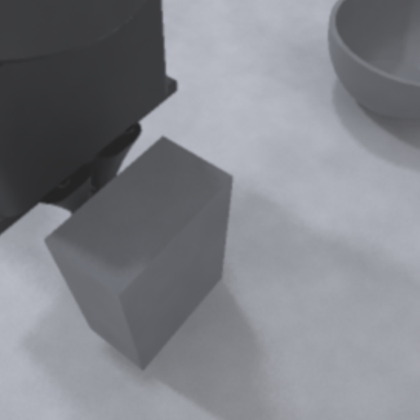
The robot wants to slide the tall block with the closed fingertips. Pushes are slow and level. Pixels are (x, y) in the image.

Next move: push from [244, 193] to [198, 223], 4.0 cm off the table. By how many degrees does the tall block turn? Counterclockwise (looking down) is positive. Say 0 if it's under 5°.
0

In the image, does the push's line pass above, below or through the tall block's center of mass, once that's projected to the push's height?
Through it

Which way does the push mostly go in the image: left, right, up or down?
left
